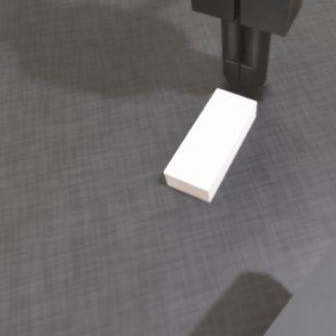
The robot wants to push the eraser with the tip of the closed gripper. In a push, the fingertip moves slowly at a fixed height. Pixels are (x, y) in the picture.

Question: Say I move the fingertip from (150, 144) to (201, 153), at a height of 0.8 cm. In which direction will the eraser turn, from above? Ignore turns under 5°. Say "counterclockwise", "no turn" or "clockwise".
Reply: counterclockwise
